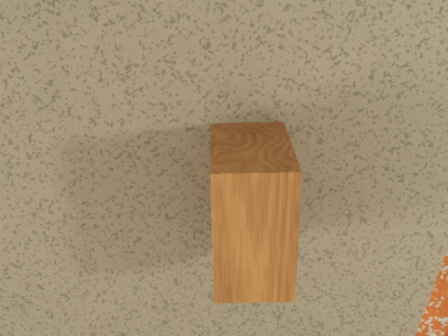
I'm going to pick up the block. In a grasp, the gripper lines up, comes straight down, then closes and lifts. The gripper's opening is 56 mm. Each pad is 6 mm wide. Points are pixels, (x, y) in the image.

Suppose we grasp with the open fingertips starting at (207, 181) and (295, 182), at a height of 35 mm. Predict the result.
It's held firmly, and lifts cleanly.
